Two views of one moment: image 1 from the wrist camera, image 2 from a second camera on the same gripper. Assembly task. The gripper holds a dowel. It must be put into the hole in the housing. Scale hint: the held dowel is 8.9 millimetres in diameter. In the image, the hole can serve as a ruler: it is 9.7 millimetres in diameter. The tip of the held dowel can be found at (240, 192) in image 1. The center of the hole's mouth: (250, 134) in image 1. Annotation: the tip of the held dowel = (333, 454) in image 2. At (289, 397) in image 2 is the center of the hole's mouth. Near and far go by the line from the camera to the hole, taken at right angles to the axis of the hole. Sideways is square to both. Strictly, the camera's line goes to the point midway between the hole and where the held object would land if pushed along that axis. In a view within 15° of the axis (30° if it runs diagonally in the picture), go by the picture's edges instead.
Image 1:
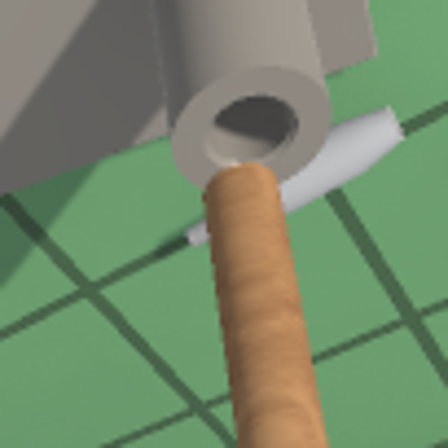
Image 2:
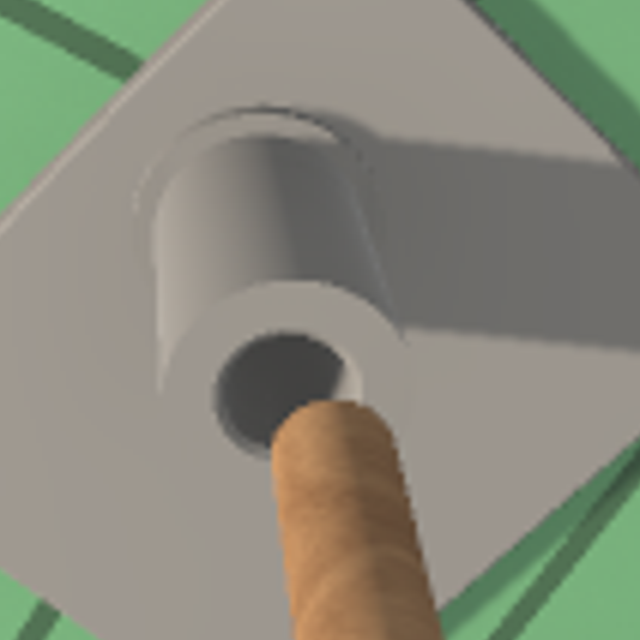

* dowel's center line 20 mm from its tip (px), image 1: (261, 317)
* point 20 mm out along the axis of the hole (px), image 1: (273, 255)
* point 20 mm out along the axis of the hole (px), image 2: (314, 530)
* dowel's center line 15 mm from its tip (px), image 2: (354, 566)
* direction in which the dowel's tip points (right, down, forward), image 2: [-0.14, -0.61, 0.78]
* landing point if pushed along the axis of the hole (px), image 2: (322, 406)
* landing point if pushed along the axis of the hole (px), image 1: (232, 147)

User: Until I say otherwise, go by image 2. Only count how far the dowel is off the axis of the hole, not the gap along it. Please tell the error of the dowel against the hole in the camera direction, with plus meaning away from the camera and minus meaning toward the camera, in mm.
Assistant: +1.4 mm
